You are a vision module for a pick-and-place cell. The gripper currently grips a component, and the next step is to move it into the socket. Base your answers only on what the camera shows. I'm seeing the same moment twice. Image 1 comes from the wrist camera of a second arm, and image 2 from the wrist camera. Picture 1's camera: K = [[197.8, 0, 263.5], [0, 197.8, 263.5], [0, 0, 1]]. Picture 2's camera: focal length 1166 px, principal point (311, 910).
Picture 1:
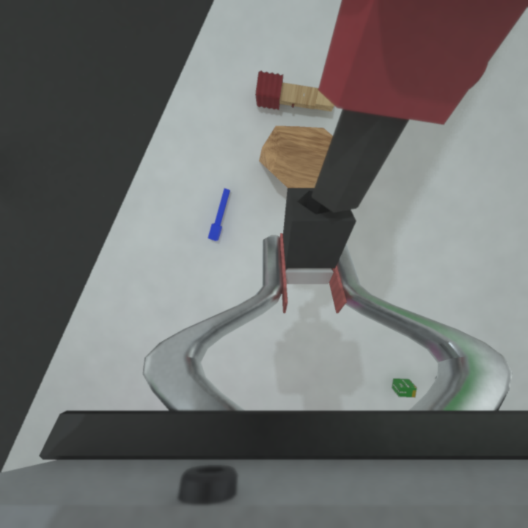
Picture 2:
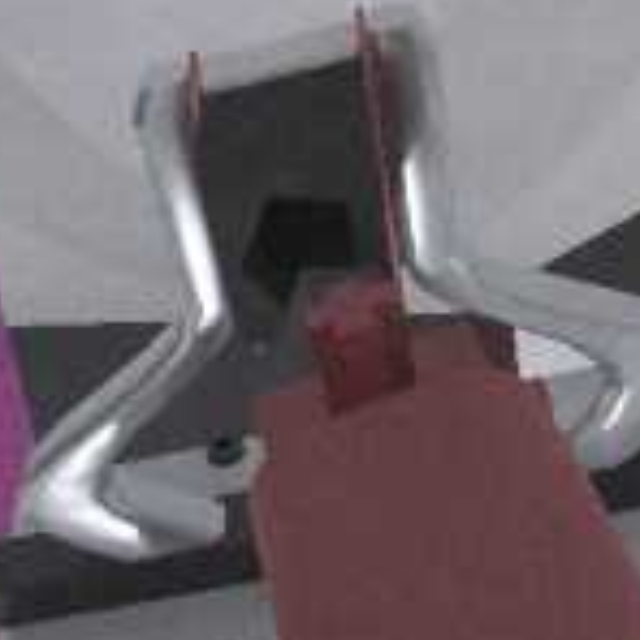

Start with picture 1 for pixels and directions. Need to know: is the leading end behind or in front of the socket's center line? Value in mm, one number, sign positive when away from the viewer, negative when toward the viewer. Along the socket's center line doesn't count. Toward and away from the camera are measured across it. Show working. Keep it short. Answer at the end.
Picture 1: leading end at (333, 199), socket at (319, 201)
Picture 2: leading end at (335, 317), socket at (303, 254)
Let g be the gap along the axis, d the offset away from picture 1's camera, and s the offset to the right in picture 1
s ≈ 2.8 mm
In picture 1 it looks 0.9 mm out along the axis: 0.85 g + 0.53 d - 0.02 s = 0.9
In picture 2 it looks 4.4 mm out along the axis: 0.43 g - 0.88 d + 0.19 s = 4.4
Solving: g = 3.0 mm, d = -2.9 mm
=> -2.9
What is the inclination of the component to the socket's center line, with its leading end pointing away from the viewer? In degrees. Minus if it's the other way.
-3
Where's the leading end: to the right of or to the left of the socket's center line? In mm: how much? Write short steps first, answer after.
Leading end at (333, 199), socket at (319, 201)
Gap along the axis ≈ 2.9 mm
Pushed straight in, it lands at (330, 211)
Its miss has a component of 13.2 px to the right
Scale that way ≈ 4.79 px/mm
Offset = 13.2 / 4.79 = 2.8 mm
=> Right, 2.8 mm
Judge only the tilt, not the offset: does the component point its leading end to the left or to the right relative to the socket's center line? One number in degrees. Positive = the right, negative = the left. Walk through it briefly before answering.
Leading end at (333, 199)
20 mm back along its center line: (401, 52)
If it were straight, that would be at (379, 50)
The difference has a component of 22.8 px to the right
At about 9.03 px/mm, that's 22.8 / 9.03 = 2.5 mm
Its tail end leans asin(2.5 / 20) = 7° that way, so its leading end points to the left
=> -7
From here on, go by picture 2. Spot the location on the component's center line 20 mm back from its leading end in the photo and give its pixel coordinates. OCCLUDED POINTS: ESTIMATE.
(390, 465)
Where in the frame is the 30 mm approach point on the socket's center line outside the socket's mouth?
(320, 498)
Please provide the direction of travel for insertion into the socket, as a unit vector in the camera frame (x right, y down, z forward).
[-0.04, -0.82, 0.57]
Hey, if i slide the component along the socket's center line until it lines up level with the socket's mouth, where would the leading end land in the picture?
(333, 298)
